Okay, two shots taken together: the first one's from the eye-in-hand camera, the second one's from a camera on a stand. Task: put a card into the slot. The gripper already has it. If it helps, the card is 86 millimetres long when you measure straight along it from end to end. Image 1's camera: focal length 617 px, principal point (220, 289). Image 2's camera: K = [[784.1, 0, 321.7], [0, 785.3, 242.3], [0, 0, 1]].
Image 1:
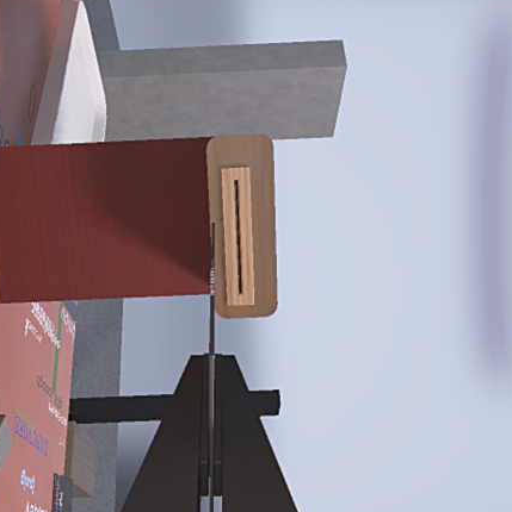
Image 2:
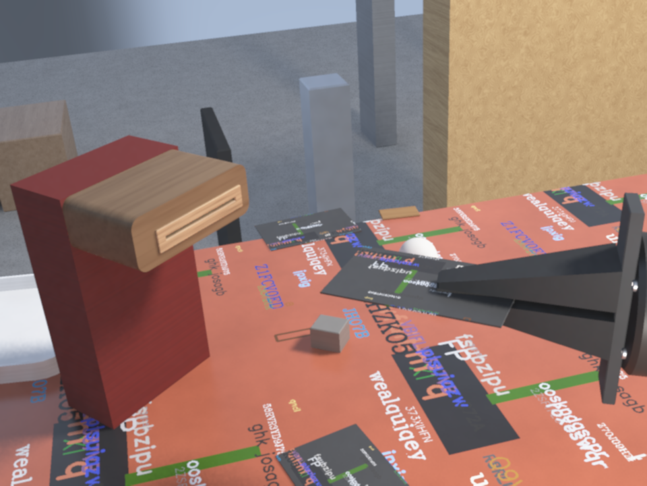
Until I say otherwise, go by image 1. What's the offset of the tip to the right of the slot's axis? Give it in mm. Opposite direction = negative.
-11
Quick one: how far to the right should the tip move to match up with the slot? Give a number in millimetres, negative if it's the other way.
11
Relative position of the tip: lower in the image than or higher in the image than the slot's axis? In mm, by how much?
lower, 8 mm
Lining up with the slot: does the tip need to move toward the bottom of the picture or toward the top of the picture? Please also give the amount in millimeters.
up, 8 mm
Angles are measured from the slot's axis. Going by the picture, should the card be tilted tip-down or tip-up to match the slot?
tip-down
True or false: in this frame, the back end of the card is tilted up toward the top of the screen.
False
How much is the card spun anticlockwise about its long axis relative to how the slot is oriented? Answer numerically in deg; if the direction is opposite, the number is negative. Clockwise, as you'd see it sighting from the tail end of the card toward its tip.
-3
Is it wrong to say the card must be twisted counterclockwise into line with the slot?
No
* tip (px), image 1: (213, 297)
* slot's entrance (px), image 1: (238, 238)
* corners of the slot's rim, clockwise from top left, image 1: (234, 181), (237, 181), (241, 292), (238, 292)
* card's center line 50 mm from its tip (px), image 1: (212, 375)
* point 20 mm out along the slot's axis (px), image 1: (239, 244)
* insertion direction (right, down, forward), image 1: [0.00, -0.23, 0.97]
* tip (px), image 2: (342, 268)
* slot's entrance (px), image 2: (202, 217)
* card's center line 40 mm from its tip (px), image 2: (418, 281)
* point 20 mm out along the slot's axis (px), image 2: (229, 225)
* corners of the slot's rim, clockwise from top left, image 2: (167, 236), (234, 198), (234, 201), (167, 238)
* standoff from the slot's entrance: 87 mm
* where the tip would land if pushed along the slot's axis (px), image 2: (213, 230)
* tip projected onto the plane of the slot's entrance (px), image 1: (215, 253)
